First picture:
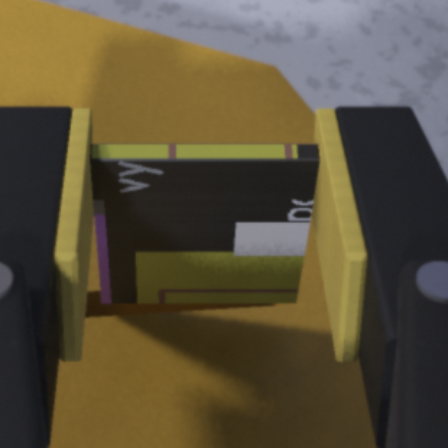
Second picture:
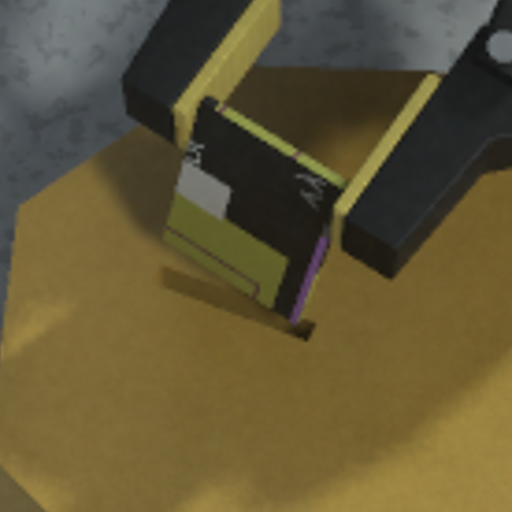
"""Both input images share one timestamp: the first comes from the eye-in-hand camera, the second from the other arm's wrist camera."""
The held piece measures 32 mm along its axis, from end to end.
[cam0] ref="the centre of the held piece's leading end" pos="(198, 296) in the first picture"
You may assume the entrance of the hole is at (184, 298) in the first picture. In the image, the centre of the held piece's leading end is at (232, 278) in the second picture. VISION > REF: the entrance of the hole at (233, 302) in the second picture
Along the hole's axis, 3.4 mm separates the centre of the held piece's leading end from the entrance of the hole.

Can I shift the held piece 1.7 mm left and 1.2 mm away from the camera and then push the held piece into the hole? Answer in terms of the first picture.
No. Tilt the held piece's back end 7° right and 7° away from the camera, pivoting on its bottom. Twist it 9° counterclockwise, as seen from its back end. Then make that move, and guide it straight in.
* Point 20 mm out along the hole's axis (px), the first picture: (211, 205)
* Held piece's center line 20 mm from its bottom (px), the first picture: (202, 211)
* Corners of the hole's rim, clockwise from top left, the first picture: (82, 291), (277, 280), (284, 305), (85, 317)
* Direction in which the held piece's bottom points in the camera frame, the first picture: [0.00, 0.68, 0.73]
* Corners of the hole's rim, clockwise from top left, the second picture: (161, 265), (316, 323), (307, 341), (151, 282)
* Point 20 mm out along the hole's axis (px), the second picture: (236, 219)
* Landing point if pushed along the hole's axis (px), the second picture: (232, 291)
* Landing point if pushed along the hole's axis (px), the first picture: (194, 310)
